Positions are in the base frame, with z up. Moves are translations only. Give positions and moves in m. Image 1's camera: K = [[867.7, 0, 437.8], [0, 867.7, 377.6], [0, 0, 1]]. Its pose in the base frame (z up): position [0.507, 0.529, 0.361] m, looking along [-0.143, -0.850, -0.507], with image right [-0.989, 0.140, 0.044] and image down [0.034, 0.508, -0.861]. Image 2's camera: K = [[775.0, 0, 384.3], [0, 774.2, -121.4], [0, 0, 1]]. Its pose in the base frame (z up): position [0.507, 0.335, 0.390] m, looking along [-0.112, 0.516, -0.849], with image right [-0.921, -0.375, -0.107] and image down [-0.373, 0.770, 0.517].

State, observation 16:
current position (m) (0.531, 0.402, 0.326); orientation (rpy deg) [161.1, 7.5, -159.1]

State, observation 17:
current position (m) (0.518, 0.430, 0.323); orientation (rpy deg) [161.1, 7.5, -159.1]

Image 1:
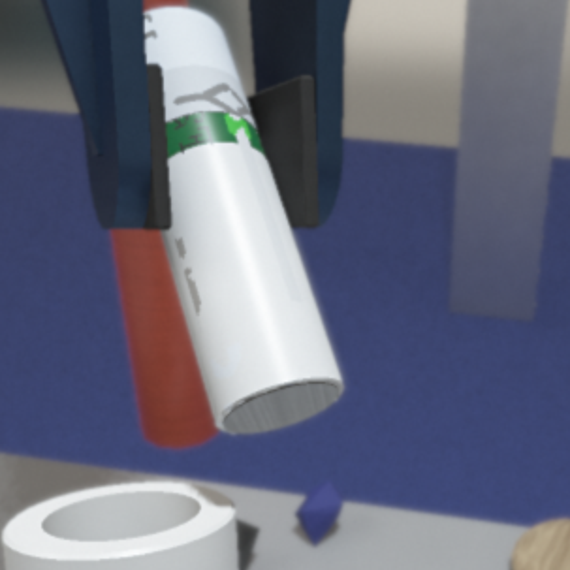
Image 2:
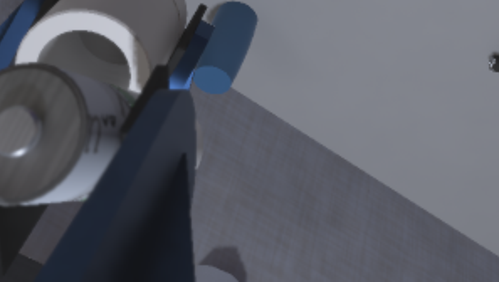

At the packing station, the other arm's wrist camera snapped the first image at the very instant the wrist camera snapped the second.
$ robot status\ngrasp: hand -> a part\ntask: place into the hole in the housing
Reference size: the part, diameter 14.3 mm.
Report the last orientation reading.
[161.1, 7.5, -159.1]
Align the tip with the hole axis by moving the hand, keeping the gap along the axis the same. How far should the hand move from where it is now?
(0.018, -0.001, 0.000)
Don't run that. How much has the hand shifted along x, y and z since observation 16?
(-0.013, 0.028, -0.003)
